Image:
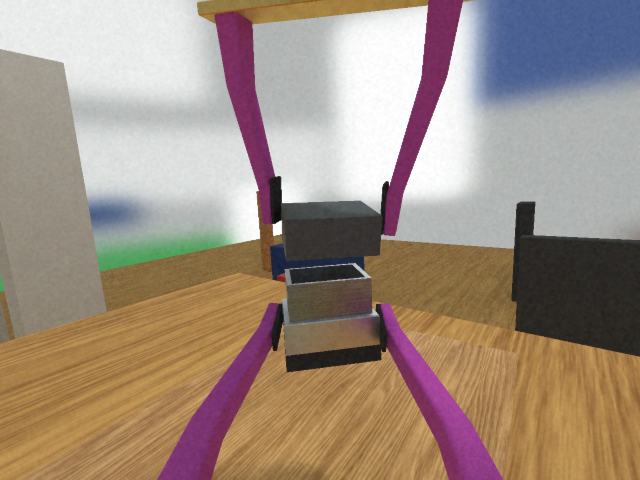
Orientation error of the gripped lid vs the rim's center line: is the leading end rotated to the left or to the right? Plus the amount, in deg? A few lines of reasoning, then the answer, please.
Leading end at [326, 245]
20 mm back along its center line: [327, 213]
If it were straight, that would be at [325, 212]
The difference has a component of 1.9 px to the right
At about 1.72 px/mm, that's 1.9 / 1.72 = 1.1 mm
Its rear end leans asin(1.1 / 20) = 3° that way, so its leading end points to the left
Answer: Left, 3°

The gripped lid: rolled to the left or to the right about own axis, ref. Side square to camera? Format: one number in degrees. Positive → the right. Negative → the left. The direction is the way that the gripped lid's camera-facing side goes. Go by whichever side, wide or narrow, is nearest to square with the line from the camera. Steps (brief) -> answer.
Across its leading end, its midline runs from [283, 248] to [368, 243]
Square to the camera, that would run from [284, 245] to [370, 246]
So it's rolled about 11° to the right
Answer: 11

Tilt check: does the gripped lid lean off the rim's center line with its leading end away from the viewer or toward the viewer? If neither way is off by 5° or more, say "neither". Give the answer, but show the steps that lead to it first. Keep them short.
If it were straight, the gripped lid would be seen about 79° from end-on
It's seen about 70° from end-on
Its rear end leans 79 - 70 = 9° toward the viewer, so its leading end points away from the viewer
Answer: Away

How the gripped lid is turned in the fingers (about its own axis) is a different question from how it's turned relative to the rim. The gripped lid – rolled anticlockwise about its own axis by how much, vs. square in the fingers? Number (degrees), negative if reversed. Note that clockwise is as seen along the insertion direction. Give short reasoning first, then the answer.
Across its leading end, its midline runs from [283, 248] to [368, 243]
Square in the fingers, that would run from [287, 241] to [369, 250]
So it's rolled about 27° anticlockwise
Answer: 27

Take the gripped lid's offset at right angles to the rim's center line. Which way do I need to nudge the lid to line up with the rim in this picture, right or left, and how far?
Left, 2.1 mm

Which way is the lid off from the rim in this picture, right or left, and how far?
Right, 2.1 mm

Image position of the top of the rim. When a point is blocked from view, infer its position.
[324, 273]

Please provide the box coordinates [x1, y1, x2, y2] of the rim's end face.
[284, 263, 371, 285]

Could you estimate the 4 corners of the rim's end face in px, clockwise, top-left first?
[284, 269], [355, 263], [371, 277], [286, 285]

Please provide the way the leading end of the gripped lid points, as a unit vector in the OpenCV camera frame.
[0.00, 0.95, 0.32]

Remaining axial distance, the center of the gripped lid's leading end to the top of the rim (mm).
15.7 mm

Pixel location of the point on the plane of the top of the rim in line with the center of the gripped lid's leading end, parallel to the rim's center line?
[328, 271]
